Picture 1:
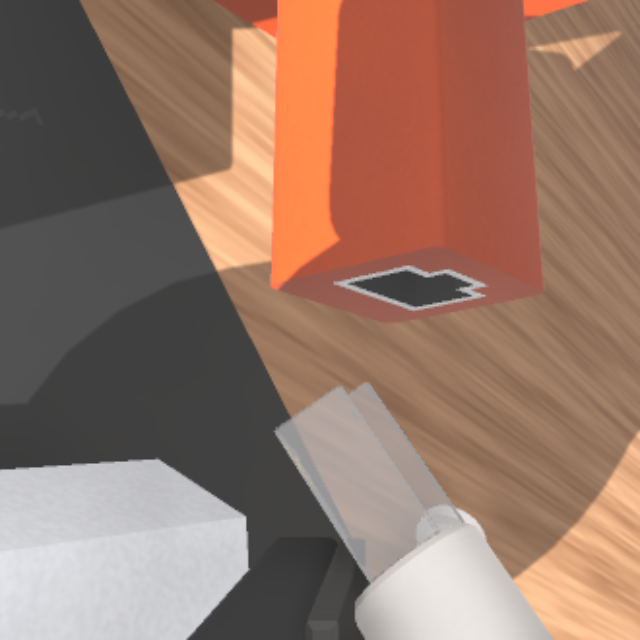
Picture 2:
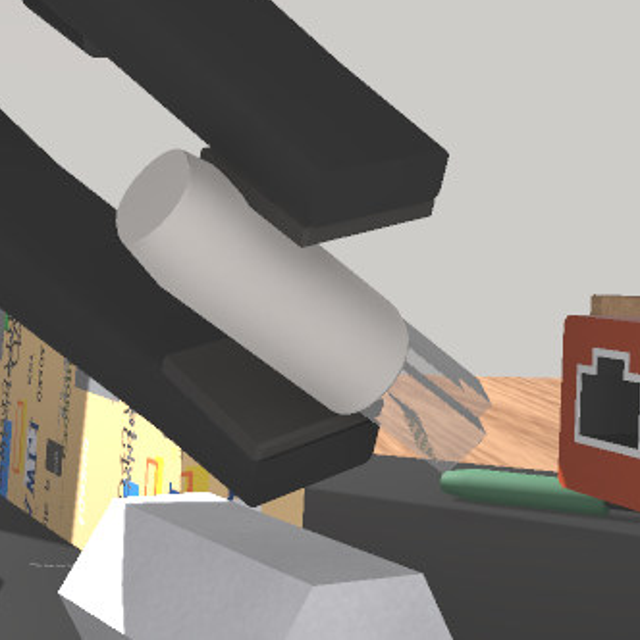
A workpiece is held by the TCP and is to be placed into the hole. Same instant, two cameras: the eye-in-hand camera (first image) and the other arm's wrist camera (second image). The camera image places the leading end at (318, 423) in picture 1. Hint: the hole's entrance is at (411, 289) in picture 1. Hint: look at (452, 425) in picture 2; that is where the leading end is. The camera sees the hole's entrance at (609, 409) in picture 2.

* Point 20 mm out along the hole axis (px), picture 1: (417, 496)
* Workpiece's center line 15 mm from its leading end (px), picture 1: (413, 568)
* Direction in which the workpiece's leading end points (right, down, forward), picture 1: [-0.58, -0.72, 0.38]
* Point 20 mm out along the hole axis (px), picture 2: (451, 412)
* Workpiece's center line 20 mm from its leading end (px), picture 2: (335, 335)
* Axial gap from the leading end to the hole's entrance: 14 mm
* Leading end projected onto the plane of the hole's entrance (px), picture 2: (556, 422)
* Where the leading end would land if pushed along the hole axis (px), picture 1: (319, 270)
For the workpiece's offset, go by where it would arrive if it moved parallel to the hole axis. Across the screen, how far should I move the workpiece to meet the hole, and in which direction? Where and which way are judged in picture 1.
9 mm to the right
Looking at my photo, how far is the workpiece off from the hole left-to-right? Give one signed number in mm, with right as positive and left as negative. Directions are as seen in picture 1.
-9 mm
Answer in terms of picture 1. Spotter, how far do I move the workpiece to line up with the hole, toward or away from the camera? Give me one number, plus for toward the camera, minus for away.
-7 mm
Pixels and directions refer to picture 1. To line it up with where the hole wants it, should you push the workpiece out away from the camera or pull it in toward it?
Push out
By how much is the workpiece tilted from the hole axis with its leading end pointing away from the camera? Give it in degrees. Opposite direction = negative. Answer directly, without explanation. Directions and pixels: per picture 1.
10
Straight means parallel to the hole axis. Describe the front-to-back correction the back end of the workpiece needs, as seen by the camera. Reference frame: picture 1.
Leaning away from the camera
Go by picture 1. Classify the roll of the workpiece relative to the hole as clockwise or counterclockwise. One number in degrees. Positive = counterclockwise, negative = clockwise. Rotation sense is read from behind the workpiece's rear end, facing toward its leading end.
-30
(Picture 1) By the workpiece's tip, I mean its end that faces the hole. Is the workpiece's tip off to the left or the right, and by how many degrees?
The left, 32°
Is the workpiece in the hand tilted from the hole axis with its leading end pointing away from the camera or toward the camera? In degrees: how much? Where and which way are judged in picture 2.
Away, 17 degrees
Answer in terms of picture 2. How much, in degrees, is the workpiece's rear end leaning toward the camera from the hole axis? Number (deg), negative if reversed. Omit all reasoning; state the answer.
17
